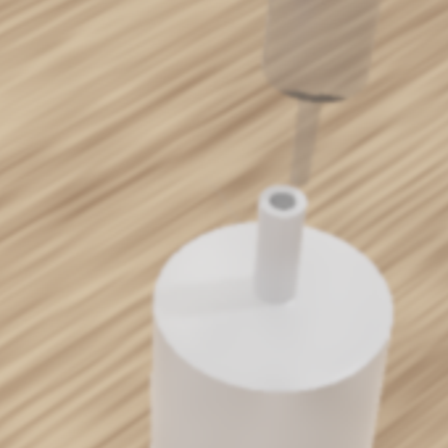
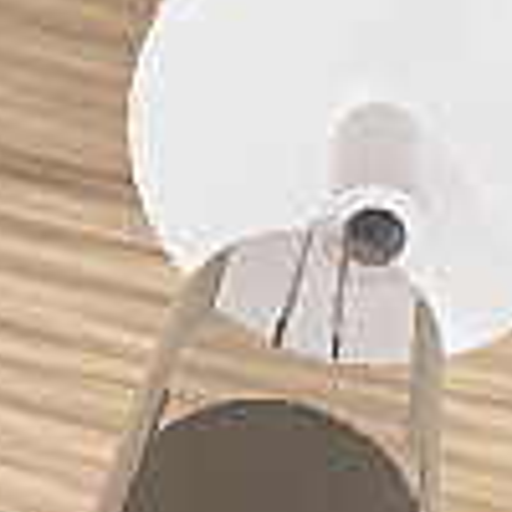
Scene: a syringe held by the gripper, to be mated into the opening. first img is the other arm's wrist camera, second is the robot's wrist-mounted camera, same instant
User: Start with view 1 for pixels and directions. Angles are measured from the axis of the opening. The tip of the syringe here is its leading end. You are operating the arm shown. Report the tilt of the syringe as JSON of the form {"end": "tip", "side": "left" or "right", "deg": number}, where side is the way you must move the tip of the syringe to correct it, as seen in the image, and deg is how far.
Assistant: {"end": "tip", "side": "right", "deg": 2}

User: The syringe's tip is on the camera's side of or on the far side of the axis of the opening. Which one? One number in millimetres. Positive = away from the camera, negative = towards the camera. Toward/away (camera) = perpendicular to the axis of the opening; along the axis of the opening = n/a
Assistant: 2.2

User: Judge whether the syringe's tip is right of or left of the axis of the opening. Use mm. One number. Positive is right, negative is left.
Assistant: 2.1

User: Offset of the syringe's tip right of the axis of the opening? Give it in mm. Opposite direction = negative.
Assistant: 2.1
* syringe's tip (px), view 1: (299, 180)
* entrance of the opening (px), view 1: (282, 201)
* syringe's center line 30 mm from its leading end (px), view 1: (323, 11)
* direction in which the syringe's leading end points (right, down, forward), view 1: [-0.09, 0.65, 0.76]
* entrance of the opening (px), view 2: (374, 237)
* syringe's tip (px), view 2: (328, 236)
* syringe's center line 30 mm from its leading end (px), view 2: (286, 440)
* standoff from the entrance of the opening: 2.5 mm
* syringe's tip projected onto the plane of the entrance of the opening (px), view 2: (330, 222)
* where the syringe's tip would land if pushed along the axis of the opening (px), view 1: (298, 192)

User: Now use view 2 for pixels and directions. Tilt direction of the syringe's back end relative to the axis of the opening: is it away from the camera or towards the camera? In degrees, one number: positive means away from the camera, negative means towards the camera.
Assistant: -1
